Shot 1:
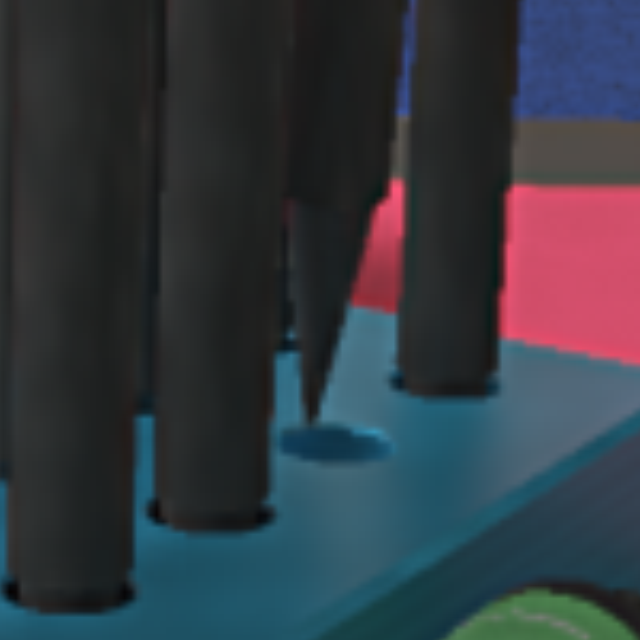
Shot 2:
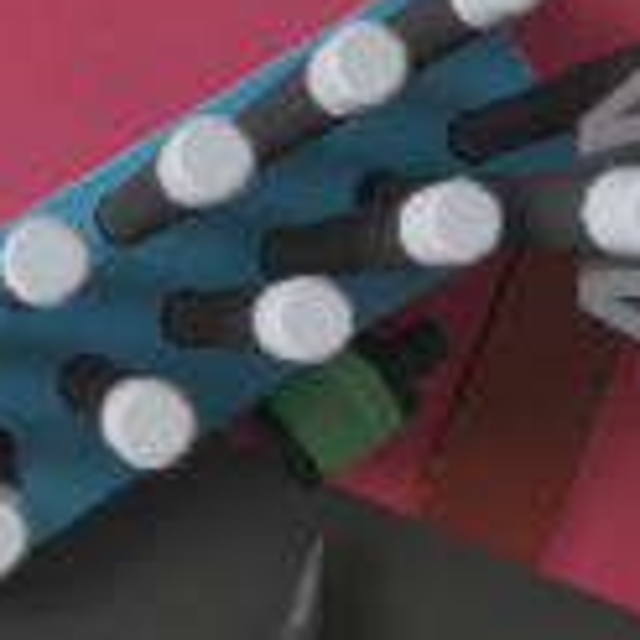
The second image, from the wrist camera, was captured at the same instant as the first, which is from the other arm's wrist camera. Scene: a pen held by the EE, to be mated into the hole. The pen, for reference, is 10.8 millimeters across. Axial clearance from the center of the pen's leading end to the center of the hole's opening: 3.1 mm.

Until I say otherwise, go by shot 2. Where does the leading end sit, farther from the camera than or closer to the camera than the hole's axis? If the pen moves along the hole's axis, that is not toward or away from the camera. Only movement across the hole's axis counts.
Closer
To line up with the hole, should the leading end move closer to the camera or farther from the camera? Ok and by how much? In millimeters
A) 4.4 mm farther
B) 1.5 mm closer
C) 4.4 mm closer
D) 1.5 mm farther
A
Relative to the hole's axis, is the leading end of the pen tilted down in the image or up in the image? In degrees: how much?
Up, 5 degrees
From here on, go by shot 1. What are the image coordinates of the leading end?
[309, 424]
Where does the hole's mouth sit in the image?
[335, 443]
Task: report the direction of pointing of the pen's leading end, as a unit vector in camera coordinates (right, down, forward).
[-0.11, 0.91, 0.40]
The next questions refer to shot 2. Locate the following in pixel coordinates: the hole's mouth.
[382, 195]
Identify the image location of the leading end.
[367, 203]
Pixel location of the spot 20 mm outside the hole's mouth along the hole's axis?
[410, 187]
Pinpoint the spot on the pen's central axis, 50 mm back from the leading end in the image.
[445, 205]
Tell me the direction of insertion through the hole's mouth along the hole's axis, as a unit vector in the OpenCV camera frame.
[-0.23, 0.02, 0.97]
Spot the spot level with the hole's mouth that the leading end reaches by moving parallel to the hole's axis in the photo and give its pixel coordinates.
[363, 204]
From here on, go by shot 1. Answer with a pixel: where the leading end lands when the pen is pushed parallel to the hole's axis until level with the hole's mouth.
[308, 454]
